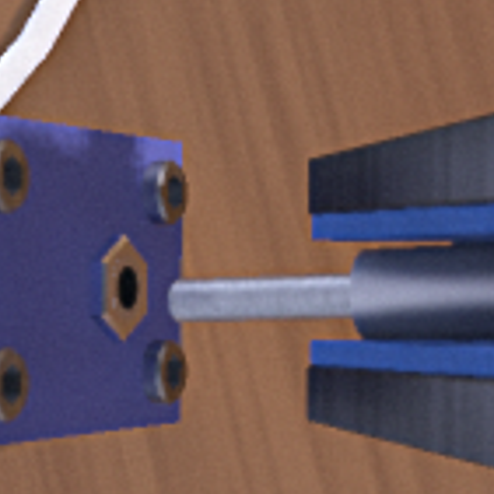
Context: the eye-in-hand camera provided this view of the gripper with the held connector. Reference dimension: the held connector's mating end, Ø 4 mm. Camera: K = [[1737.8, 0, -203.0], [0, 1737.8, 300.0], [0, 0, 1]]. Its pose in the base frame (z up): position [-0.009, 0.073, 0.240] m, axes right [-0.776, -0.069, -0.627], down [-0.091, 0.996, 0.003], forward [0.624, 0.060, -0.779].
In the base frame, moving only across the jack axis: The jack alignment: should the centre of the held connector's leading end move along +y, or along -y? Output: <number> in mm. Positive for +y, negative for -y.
-1.2

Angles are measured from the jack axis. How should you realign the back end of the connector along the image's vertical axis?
Tilt it down

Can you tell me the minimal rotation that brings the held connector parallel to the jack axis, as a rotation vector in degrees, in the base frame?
[0, -1, -2]

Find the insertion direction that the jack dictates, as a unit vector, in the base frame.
[1.00, 0.09, 0.00]

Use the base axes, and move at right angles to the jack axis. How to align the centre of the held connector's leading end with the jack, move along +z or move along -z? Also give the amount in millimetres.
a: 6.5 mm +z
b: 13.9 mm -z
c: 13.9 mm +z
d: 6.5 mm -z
d

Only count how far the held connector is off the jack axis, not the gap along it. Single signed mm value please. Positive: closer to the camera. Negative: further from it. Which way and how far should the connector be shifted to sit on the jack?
-6.5
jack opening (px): (127, 288)
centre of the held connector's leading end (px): (174, 301)
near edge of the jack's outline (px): (116, 288)
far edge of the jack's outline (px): (137, 288)
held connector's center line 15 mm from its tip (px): (333, 296)
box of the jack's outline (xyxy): [116, 266, 137, 309]
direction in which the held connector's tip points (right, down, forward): [-0.77, 0.03, 0.64]
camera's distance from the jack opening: 17.2 cm
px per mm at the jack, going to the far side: 4.9

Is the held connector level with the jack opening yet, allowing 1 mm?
no
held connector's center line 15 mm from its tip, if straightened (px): (334, 302)
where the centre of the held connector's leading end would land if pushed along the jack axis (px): (94, 300)
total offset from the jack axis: 6.6 mm
